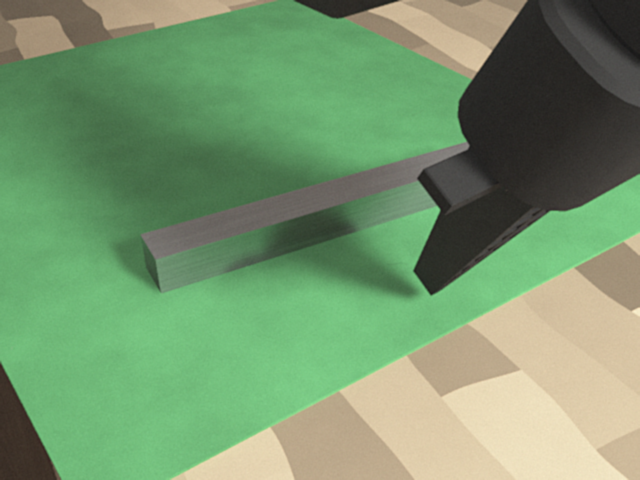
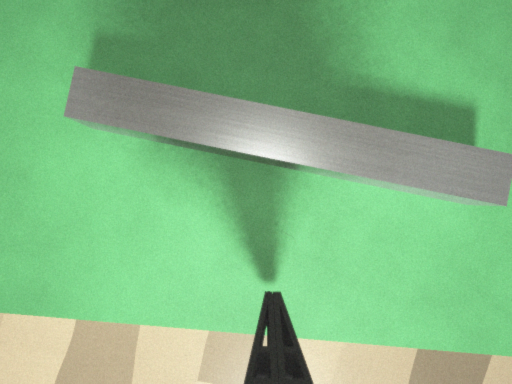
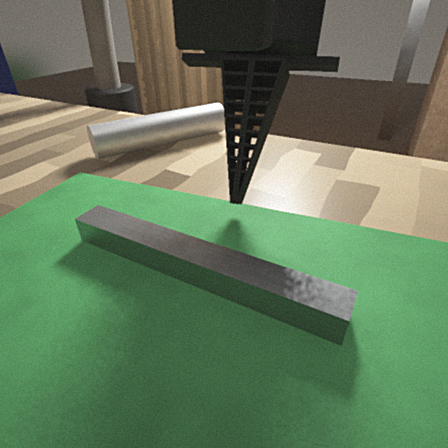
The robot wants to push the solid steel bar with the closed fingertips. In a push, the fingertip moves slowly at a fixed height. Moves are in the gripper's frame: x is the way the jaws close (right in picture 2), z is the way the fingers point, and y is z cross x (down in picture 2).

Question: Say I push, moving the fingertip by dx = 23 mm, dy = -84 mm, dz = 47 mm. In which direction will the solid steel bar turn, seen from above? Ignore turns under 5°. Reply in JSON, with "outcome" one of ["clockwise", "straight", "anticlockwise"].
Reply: {"outcome": "anticlockwise"}
